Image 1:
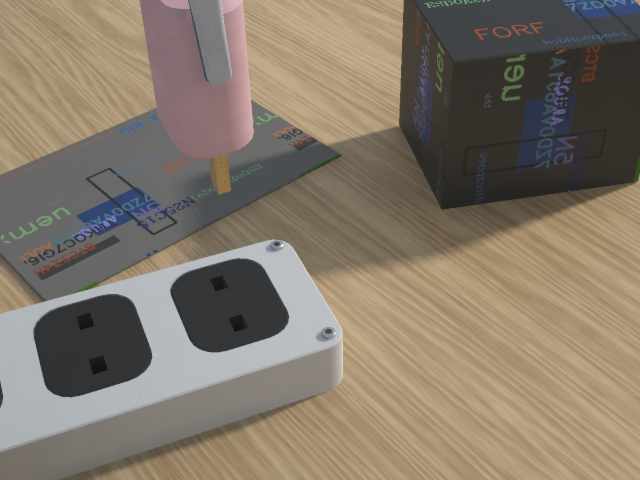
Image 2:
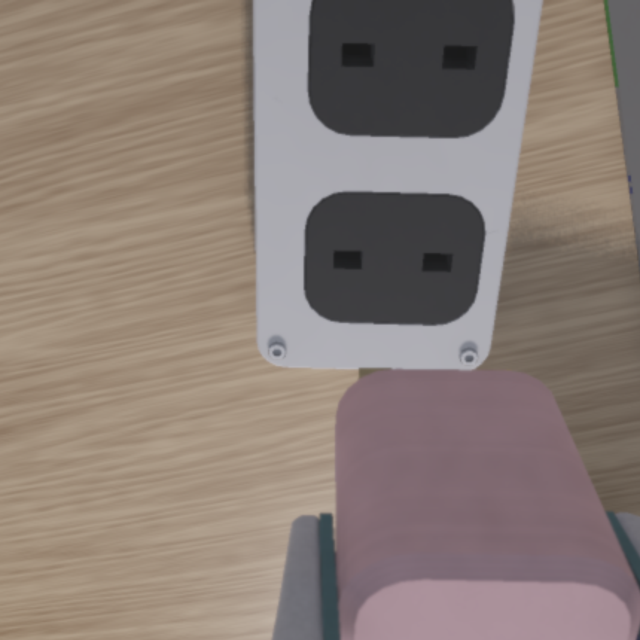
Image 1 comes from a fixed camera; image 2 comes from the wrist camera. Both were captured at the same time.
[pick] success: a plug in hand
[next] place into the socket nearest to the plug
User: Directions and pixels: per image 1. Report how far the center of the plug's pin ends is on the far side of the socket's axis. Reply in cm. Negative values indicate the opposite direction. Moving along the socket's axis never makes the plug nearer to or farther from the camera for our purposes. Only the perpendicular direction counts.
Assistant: 0.41
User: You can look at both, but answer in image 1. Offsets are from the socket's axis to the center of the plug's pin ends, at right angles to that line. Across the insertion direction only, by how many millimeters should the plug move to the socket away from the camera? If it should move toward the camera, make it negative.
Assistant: -4.1 mm
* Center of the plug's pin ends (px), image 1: (210, 169)
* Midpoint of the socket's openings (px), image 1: (228, 302)
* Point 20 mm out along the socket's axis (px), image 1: (223, 259)
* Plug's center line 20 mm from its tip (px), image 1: (203, 115)
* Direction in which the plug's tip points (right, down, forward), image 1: [0.02, 0.77, 0.64]
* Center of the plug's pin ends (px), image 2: (433, 376)
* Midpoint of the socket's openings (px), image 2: (392, 261)
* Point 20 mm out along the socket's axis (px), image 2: (398, 296)
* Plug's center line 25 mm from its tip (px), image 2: (450, 456)
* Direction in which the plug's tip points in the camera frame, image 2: [0.03, -0.49, 0.87]
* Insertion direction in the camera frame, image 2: [0.03, -0.49, 0.87]
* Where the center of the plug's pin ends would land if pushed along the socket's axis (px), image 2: (409, 262)
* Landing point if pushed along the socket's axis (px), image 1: (225, 295)
